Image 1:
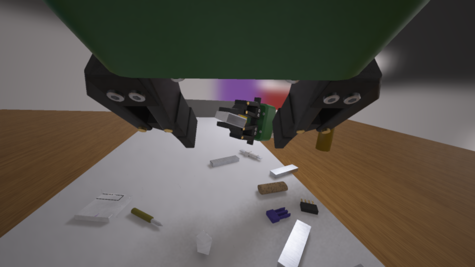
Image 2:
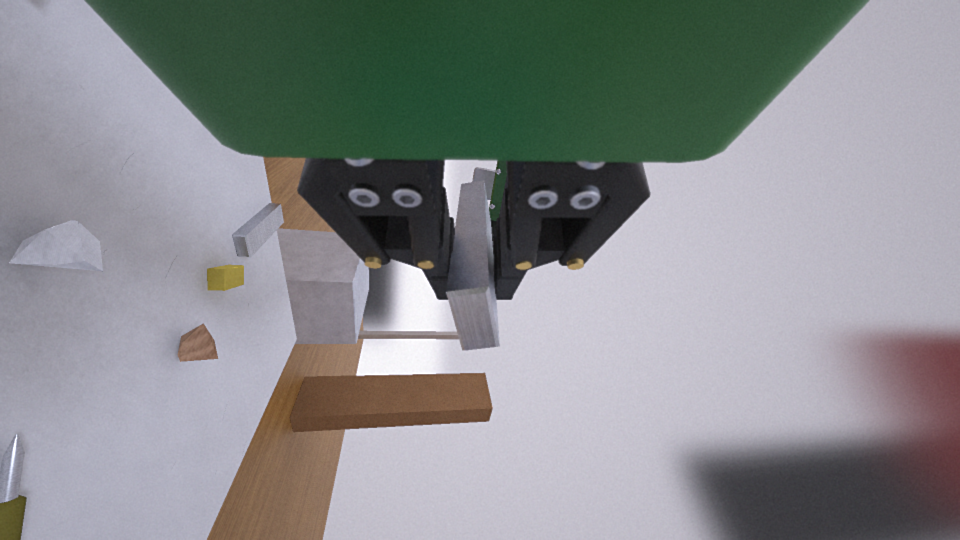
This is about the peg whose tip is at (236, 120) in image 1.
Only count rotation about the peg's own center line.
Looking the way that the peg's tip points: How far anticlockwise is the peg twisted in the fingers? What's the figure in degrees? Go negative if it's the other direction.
10.1

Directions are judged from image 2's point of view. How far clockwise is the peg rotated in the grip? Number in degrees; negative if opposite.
-10.1

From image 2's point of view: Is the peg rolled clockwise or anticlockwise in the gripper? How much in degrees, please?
10.1° anticlockwise

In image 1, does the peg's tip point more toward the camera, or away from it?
toward

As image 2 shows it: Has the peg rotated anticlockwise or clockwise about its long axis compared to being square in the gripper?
anticlockwise
